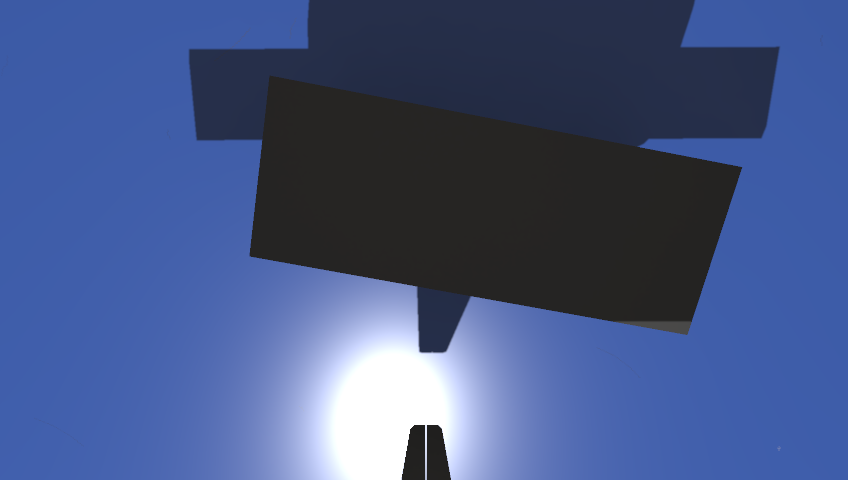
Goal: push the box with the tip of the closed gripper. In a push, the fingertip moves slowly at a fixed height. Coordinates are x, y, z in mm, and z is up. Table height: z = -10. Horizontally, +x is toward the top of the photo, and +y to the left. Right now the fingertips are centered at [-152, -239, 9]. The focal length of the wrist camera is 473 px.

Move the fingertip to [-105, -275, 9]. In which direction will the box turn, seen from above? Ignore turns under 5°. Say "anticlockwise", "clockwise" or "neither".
anticlockwise

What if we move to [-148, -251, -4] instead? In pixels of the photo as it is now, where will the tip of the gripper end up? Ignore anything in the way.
[473, 388]

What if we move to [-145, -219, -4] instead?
[344, 375]

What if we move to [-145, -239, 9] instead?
[422, 405]

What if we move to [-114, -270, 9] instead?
[570, 272]
